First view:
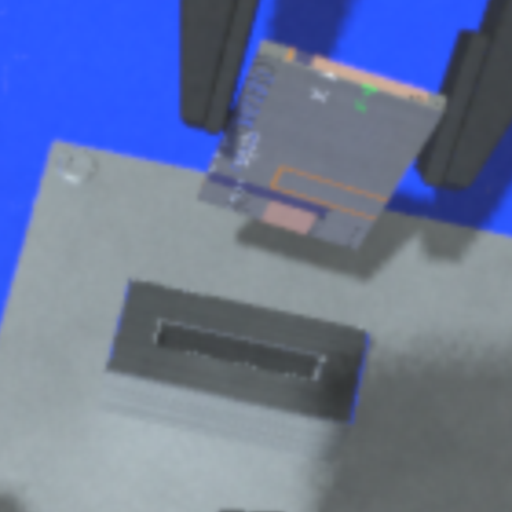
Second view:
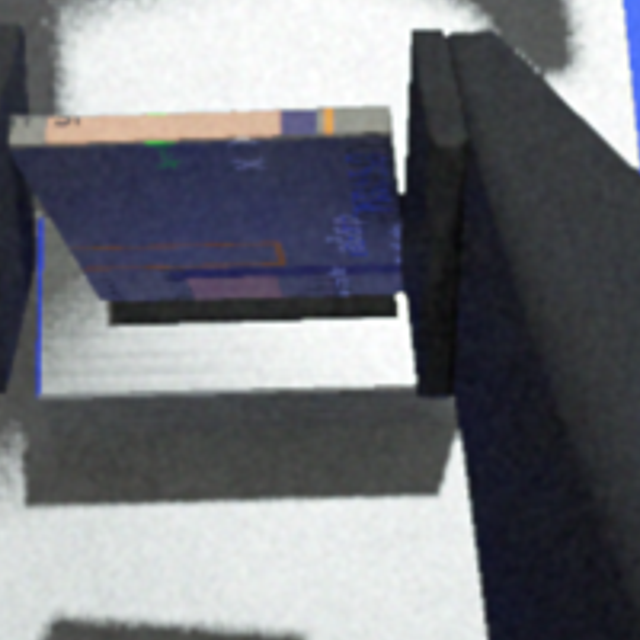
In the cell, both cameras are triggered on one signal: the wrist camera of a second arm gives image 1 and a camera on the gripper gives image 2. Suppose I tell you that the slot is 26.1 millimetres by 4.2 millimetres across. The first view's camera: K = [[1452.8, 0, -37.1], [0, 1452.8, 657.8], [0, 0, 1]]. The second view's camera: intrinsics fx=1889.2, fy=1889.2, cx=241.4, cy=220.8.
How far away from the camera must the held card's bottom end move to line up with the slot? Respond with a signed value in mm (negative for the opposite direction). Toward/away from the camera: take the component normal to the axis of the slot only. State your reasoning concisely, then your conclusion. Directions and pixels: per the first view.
The first view: leading end at (277, 219), slot at (238, 349)
The second view: leading end at (253, 285), slot at (253, 298)
Let g be the gap along the axis, d the offset away from the first view's camera, and s the offset to the right in the first view
s ≈ -0.4 mm
In the first view it looks 18.9 mm out along the axis: 0.5 g + 0.86 d = 18.9
In the second view it looks 1.0 mm out along the axis: 0.31 g - 0.95 d + 0.05 s = 1.0
Solving: g = 25.4 mm, d = 7.2 mm
=> -7.2
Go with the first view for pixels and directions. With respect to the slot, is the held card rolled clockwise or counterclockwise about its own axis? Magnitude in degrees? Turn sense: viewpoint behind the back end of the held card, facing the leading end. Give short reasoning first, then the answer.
Across its leading end, its midline runs from (198, 194) to (357, 244)
Matched to the slot, that would run from (197, 197) to (357, 242)
So it's rolled about 2° clockwise
=> 2 degrees clockwise
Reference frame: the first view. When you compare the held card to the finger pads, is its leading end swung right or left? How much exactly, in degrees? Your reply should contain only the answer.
6 degrees left
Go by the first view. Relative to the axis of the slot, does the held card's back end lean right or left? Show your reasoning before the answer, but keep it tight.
Leading end at (277, 219)
30 mm back along its center line: (348, 84)
If it were straight, that would be at (323, 78)
The difference has a component of 25.7 px right
At about 8.14 px/mm, that's 25.7 / 8.14 = 3.2 mm
Its back end leans asin(3.2 / 30) = 6° that way, so its leading end points left
=> right
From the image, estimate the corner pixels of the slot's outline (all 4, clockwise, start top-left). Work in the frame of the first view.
(161, 320), (322, 356), (317, 379), (155, 343)
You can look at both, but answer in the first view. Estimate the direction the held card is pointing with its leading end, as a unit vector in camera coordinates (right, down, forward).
[-0.08, 0.27, 0.96]
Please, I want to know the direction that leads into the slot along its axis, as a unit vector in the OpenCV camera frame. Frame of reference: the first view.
[0.02, 0.29, 0.96]
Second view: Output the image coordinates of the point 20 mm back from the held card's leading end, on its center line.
(221, 194)
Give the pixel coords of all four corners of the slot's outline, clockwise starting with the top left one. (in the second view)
(110, 280), (394, 273), (397, 317), (110, 324)
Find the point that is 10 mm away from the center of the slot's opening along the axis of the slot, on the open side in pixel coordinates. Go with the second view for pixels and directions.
(253, 263)
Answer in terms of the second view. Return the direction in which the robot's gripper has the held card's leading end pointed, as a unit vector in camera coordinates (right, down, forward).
[0.11, 0.34, 0.93]
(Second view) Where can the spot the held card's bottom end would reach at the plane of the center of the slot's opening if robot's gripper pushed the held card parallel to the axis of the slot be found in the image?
(254, 374)
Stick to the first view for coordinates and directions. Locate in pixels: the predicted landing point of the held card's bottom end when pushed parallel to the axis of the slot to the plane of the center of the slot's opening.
(248, 311)
